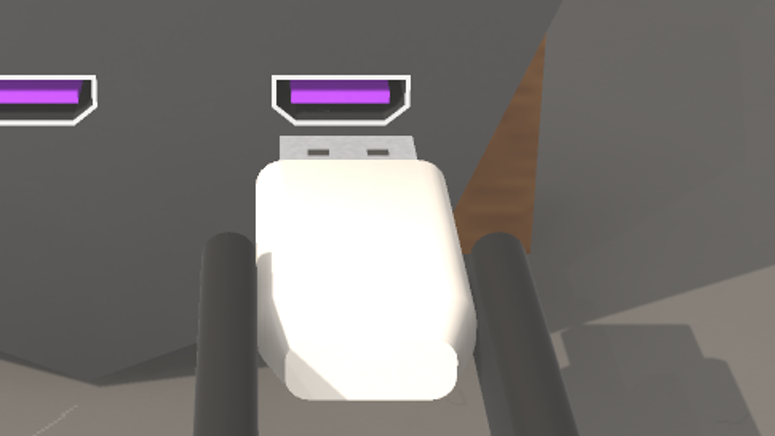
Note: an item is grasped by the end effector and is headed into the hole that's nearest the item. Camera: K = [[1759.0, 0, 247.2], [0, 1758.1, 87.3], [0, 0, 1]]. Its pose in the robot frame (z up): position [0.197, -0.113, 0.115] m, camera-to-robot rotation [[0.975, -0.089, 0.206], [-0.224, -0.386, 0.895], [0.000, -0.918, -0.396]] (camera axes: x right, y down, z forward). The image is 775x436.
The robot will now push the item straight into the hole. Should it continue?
Yes. It's lined up and straight, so slide it straight in.
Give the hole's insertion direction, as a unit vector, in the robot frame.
[0.22, 0.97, 0.00]
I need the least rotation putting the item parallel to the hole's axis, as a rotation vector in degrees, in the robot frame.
[0, 0, 0]
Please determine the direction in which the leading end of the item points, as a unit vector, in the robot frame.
[0.22, 0.97, 0.00]
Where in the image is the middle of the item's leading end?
(345, 154)
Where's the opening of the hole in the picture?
(340, 100)
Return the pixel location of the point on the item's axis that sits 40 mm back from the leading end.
(369, 356)
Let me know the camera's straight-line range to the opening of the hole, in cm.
20.0 cm
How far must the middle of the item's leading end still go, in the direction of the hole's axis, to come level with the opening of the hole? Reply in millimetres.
14.3 mm
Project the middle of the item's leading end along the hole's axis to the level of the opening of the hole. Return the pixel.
(339, 100)
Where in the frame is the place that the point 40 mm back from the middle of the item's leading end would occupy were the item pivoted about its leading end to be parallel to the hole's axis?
(369, 356)
